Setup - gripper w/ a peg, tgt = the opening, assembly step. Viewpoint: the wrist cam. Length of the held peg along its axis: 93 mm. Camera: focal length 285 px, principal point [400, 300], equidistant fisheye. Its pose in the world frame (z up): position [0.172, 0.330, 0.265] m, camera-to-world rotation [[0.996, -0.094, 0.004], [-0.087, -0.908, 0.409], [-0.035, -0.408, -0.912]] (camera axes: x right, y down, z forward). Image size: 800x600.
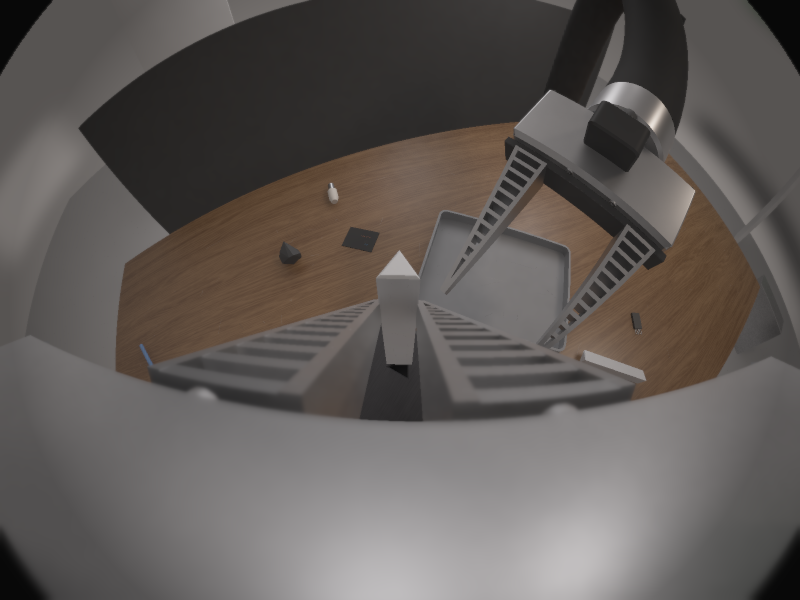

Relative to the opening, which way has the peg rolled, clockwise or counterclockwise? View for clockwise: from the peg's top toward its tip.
Counterclockwise

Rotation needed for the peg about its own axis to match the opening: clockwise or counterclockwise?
Clockwise

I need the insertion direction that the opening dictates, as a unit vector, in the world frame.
[0.00, 0.00, -1.00]

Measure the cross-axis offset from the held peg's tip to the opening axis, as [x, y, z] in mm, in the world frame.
[0.0, -0.1, 0.0]

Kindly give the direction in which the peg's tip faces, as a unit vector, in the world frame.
[-0.04, -0.14, -0.99]

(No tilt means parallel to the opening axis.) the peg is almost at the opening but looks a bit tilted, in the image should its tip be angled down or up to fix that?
its tip should be angled up.

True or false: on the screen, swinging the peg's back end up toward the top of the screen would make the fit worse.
True
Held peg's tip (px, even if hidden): [399, 358]
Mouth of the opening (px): [400, 366]
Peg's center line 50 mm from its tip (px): [399, 322]
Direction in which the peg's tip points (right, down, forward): [0.00, 0.54, 0.84]
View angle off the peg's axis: 21 degrees

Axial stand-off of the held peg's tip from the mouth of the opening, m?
Hard to tell from nearly end-on: roughly 0.0170 to 0.0390 m. A look from the side would help.
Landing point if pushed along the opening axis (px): [400, 366]
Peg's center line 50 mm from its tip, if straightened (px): [395, 335]
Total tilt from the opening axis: 8 degrees
